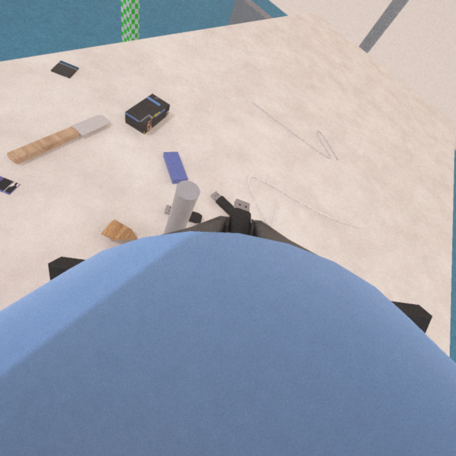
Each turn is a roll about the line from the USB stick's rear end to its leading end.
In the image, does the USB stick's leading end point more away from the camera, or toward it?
away

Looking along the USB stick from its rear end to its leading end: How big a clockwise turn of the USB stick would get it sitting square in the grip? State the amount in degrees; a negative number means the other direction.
-19

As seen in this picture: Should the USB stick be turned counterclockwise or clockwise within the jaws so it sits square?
counterclockwise
